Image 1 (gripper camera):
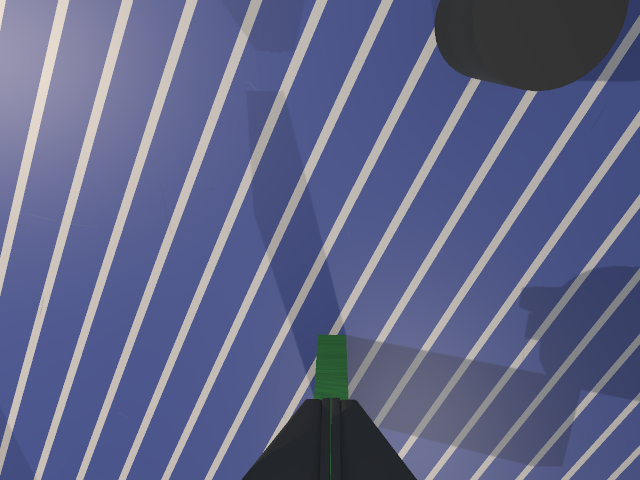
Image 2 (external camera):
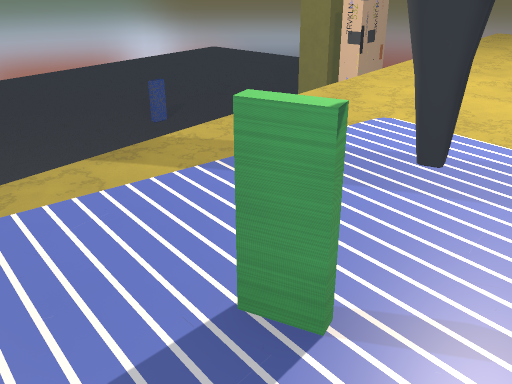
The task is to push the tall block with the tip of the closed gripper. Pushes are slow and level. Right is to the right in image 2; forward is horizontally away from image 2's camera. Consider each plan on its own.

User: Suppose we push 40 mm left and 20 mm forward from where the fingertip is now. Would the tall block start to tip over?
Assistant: Yes.

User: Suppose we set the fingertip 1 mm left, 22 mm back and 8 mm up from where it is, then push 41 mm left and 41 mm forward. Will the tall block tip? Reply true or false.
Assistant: true

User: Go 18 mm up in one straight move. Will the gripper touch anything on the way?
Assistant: No
